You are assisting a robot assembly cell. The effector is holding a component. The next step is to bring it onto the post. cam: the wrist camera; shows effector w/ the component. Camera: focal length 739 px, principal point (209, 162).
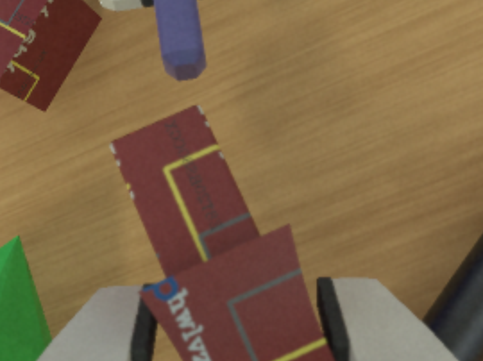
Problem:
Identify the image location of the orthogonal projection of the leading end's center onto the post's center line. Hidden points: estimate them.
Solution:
(194, 129)
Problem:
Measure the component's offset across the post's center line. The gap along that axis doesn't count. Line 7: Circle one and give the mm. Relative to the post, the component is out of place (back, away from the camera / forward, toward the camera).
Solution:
Back, away from the camera, 2.7 mm
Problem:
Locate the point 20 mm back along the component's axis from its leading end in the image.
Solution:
(211, 254)
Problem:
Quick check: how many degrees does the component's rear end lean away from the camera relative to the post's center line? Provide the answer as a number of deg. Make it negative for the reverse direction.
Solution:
-1
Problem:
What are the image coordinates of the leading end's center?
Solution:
(160, 139)
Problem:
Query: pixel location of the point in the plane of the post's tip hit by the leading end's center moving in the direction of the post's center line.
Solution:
(152, 82)
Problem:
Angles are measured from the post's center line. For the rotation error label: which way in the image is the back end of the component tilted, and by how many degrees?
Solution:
Right, 16°
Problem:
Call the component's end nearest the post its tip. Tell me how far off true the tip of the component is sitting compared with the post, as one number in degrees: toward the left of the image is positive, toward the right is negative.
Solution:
16°
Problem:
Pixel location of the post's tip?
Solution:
(186, 72)
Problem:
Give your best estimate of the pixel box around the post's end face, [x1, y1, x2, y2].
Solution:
[174, 63, 197, 80]
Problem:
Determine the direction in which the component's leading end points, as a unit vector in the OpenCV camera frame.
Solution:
[-0.41, -0.88, 0.23]
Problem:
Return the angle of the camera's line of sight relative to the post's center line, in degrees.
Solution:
70
